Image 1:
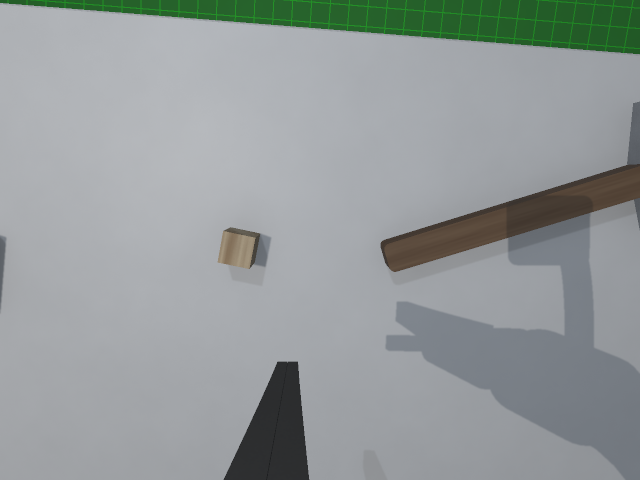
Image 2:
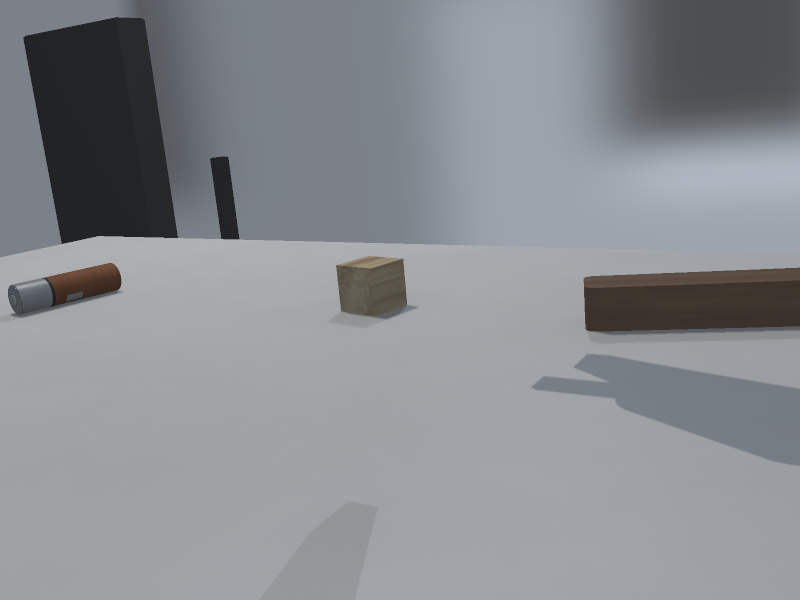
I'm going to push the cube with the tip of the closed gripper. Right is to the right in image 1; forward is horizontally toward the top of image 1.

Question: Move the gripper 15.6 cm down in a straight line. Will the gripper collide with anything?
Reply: No
